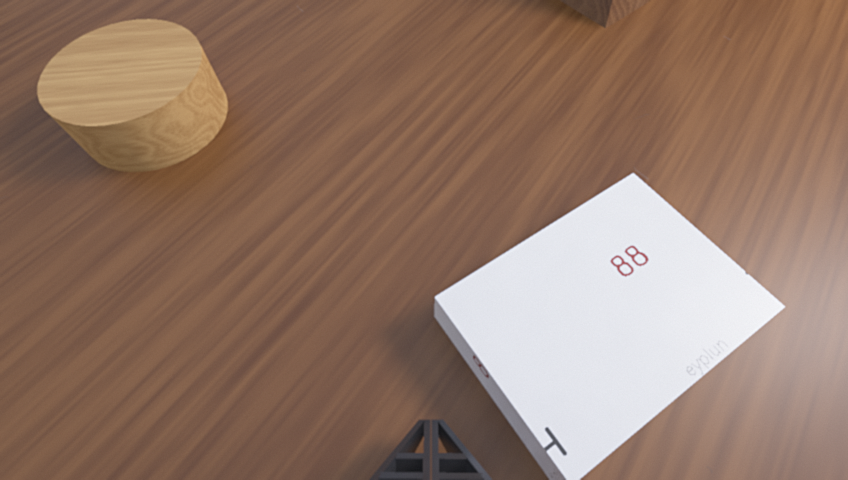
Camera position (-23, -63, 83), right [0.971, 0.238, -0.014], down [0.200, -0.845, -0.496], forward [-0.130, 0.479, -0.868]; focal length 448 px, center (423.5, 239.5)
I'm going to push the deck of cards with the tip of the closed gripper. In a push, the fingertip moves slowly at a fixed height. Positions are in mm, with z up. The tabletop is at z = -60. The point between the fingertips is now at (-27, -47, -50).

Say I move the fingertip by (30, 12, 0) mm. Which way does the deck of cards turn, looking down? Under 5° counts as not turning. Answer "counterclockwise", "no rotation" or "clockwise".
counterclockwise

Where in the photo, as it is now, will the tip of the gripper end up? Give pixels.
(543, 410)

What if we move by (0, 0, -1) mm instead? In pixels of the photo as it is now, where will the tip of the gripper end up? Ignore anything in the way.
(430, 428)

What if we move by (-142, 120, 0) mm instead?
(182, 64)
